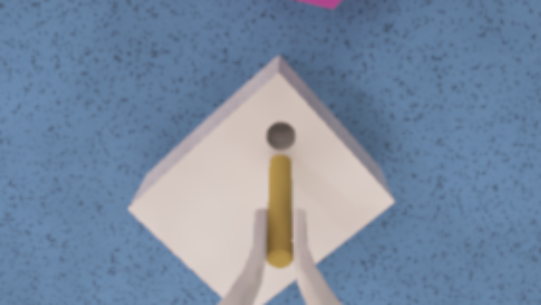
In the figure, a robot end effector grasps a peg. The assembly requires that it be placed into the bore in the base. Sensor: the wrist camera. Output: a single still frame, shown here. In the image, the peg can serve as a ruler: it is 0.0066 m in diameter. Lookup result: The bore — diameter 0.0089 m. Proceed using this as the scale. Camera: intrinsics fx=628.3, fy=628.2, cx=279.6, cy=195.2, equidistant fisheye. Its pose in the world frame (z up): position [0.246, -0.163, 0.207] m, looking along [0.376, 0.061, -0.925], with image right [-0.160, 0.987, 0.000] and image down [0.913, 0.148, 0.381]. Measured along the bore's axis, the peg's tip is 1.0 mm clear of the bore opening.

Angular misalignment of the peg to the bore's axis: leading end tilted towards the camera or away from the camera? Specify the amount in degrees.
Towards, 19 degrees
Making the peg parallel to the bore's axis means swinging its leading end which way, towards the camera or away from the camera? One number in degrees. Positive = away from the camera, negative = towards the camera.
19
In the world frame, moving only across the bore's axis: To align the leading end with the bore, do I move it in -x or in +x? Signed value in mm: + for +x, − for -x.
-7.3
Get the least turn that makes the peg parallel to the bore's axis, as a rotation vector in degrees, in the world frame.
[3, -19, 0]
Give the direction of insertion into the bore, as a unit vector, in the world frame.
[0.00, 0.00, -1.00]
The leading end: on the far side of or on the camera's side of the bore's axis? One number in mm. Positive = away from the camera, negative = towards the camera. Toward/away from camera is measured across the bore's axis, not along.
7.3
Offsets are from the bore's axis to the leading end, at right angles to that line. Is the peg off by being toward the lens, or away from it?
Away from the lens, 7.3 mm.
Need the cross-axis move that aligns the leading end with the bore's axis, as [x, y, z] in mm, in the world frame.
[-7.3, -1.1, 0.0]
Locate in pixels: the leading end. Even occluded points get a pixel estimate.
[280, 161]
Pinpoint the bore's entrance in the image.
[280, 136]
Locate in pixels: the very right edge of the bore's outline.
[296, 136]
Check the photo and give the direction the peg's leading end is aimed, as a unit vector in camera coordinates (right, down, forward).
[0.00, -0.67, 0.75]
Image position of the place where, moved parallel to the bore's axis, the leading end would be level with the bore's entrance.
[280, 160]
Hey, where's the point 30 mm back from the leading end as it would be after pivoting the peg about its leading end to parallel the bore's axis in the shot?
[280, 200]
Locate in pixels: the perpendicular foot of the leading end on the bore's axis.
[280, 137]
